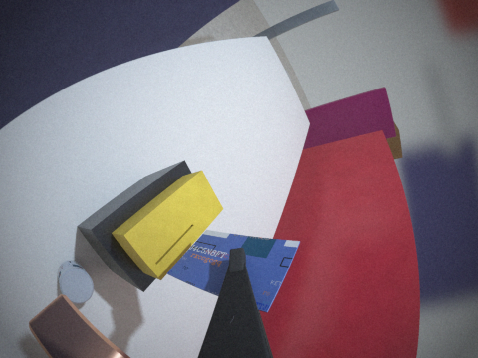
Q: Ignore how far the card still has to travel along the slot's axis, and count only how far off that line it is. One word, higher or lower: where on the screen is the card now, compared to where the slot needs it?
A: lower
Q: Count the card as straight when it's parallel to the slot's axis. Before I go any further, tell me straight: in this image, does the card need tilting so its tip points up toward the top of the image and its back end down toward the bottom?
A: No
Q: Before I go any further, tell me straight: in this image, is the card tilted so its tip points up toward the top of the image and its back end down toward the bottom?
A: Yes
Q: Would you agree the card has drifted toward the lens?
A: Yes
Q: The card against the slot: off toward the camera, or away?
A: toward the camera
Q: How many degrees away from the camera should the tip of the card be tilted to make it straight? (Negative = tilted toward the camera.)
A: 4°
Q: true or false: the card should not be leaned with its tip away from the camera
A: false
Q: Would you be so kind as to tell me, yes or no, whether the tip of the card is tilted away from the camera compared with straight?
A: No
